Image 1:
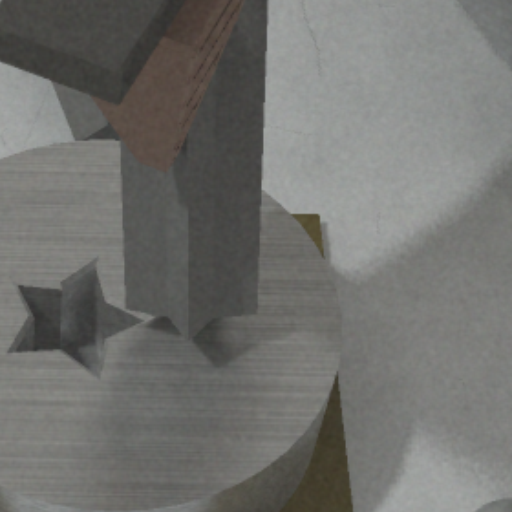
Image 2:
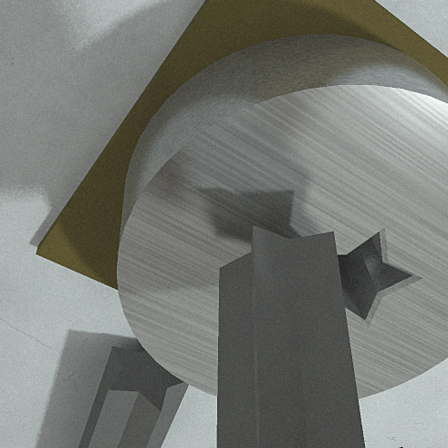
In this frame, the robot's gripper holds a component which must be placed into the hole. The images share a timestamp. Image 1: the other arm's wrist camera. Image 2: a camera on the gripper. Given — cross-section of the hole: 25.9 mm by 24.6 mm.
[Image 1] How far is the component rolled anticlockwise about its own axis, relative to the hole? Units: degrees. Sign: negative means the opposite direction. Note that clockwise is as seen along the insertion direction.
-24
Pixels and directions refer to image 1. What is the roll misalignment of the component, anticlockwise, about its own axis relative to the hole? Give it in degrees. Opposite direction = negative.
-24
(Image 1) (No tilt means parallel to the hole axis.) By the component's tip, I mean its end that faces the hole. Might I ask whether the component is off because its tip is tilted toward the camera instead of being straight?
Yes
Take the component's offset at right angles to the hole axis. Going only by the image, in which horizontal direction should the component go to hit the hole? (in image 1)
Leftward
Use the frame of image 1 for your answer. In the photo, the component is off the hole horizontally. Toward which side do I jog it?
The left side
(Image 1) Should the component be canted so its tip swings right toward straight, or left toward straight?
Left
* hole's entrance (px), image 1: [73, 316]
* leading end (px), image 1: [192, 299]
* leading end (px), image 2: [283, 260]
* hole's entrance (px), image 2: [354, 282]
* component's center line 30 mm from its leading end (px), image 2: [294, 414]
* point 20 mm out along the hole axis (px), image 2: [382, 353]
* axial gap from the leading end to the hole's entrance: 7 mm
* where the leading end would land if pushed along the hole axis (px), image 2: [277, 239]
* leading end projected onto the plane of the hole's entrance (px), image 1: [189, 320]
